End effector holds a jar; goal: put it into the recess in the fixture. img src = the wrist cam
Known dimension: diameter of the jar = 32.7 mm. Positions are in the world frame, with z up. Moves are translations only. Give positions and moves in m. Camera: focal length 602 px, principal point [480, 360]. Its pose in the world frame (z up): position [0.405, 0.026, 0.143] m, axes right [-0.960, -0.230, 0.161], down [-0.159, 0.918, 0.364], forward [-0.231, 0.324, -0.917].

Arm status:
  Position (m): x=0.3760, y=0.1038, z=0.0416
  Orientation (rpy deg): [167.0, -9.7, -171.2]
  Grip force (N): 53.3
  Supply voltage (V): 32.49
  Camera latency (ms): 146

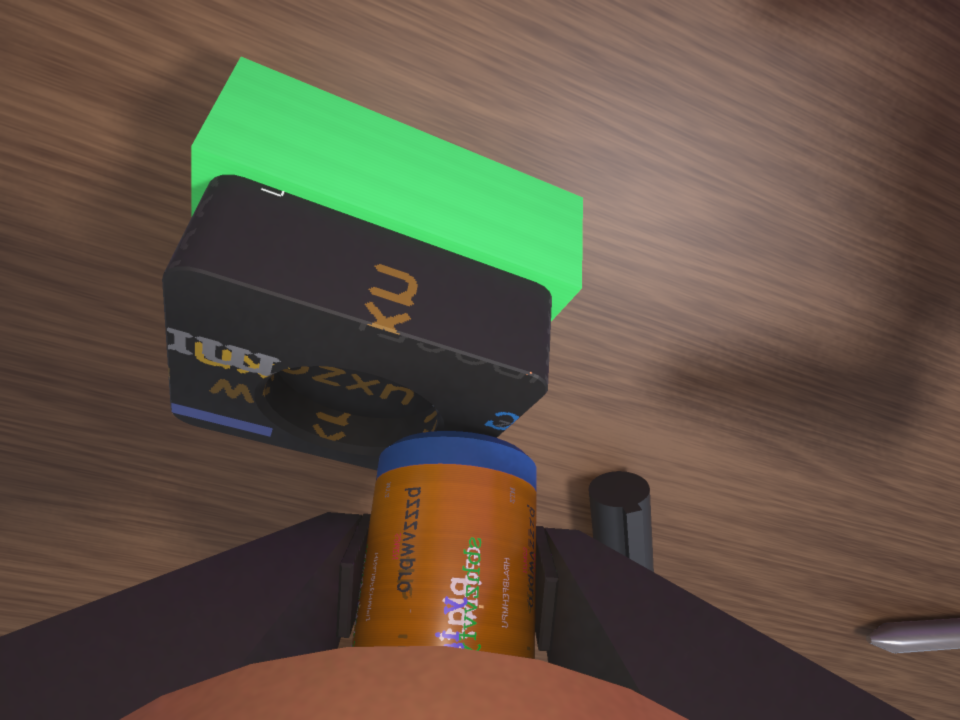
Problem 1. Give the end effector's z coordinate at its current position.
0.0416 m
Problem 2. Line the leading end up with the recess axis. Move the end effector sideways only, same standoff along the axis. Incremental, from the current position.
x=0.0235, y=-0.0044, z=0.0009
